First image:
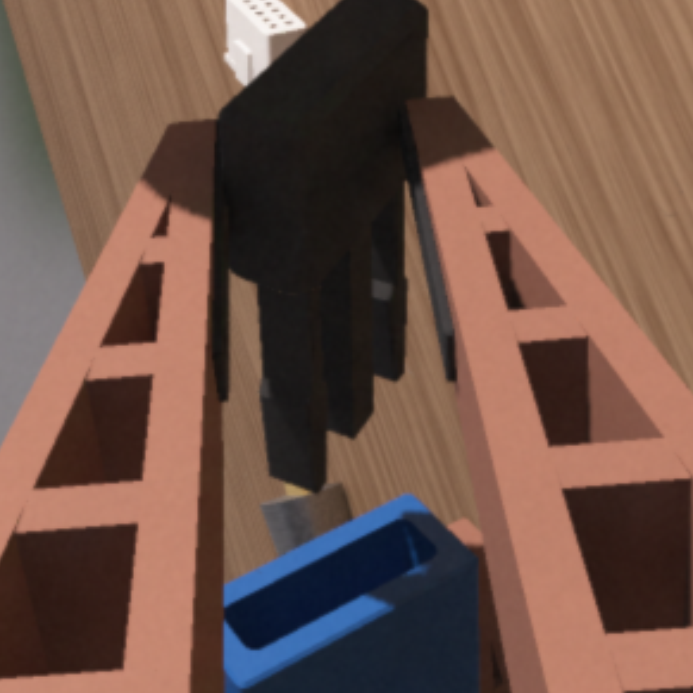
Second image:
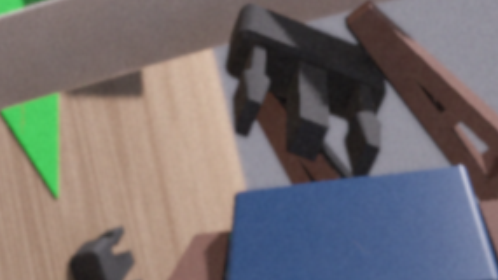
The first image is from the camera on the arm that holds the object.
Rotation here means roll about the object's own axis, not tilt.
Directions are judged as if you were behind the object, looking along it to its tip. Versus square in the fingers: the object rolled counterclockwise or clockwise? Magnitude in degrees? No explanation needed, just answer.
31° clockwise
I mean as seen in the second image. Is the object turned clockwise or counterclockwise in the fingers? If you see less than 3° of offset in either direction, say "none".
counterclockwise
